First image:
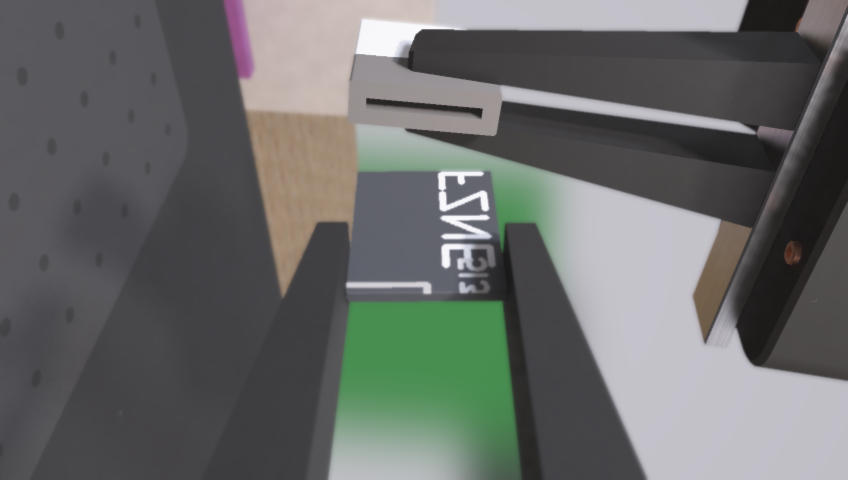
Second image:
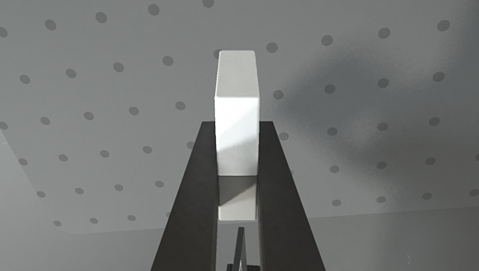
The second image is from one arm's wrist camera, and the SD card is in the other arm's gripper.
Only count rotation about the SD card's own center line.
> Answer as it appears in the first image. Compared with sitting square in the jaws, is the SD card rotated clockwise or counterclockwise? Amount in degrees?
0 degrees
